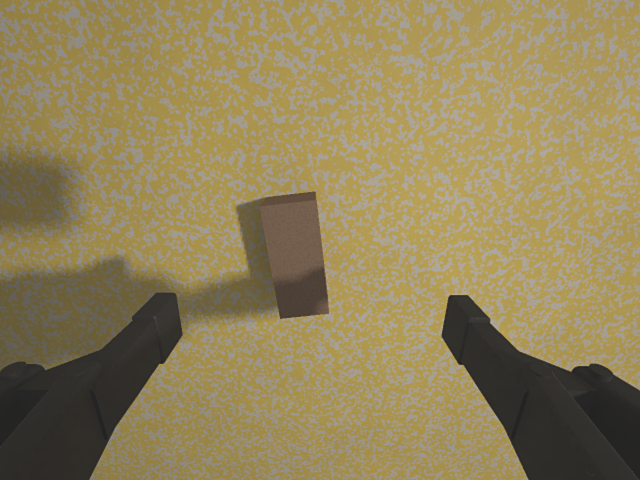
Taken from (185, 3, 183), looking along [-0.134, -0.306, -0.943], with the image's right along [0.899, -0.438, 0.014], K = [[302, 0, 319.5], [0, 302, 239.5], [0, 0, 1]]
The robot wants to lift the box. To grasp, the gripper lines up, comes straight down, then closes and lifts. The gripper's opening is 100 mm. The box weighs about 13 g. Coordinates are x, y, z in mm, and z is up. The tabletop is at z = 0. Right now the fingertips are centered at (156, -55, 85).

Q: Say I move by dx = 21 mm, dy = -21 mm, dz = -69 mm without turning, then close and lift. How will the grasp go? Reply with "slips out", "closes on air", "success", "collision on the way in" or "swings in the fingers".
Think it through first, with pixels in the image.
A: Open fingertips: (277, 262) and (442, 264)
Their height above the table: 16 mm
Way in: a finger hits the box at (273, 254).
Answer: collision on the way in

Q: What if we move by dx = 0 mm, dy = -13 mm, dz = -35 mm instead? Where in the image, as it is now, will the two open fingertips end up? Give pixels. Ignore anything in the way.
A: (224, 294) and (424, 296)

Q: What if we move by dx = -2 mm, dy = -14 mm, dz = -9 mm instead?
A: (205, 329) and (442, 330)

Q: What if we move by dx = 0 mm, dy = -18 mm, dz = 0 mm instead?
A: (206, 350) and (458, 351)

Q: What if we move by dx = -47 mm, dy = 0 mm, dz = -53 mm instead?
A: (150, 293) and (328, 294)
